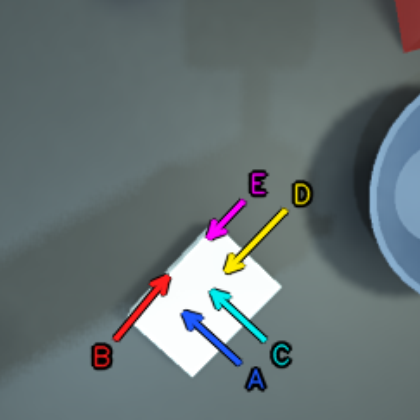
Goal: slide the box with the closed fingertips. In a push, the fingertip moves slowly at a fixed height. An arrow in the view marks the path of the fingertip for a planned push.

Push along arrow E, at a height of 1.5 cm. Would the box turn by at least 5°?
Yes
